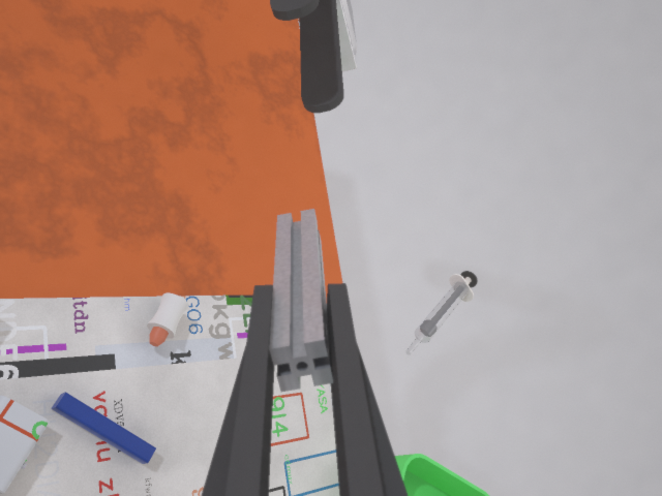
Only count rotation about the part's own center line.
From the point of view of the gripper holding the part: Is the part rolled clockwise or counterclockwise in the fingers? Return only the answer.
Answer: Counterclockwise

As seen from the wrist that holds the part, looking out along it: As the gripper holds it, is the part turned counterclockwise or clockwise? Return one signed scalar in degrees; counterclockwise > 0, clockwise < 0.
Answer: 10
